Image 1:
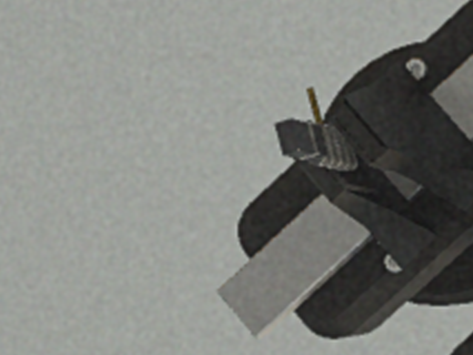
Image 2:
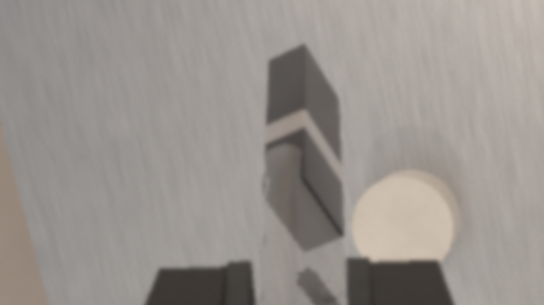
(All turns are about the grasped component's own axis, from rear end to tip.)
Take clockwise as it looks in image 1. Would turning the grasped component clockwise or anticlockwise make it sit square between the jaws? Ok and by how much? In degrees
25.7 deg anticlockwise
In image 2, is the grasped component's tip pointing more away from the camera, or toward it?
away
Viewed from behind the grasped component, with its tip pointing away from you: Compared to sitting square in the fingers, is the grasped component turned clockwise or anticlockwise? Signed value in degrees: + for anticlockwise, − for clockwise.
25.7
